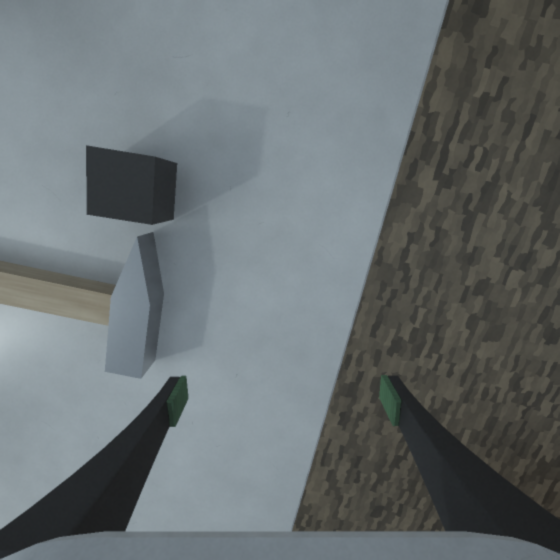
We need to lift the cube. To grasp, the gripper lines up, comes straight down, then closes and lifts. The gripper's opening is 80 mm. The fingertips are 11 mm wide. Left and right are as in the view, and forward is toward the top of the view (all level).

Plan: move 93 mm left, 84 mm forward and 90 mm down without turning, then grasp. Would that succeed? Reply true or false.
true

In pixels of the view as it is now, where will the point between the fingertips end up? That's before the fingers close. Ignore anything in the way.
(134, 183)

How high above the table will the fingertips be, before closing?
18 mm
